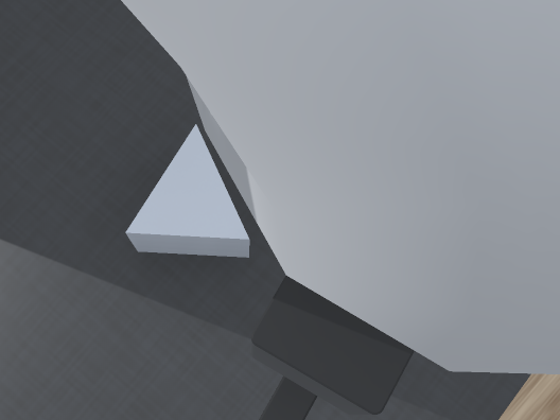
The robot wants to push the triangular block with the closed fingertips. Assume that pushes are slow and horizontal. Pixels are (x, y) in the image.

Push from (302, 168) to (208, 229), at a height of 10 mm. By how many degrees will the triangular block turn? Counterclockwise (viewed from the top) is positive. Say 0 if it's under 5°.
-39

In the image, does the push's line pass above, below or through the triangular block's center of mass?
Below it
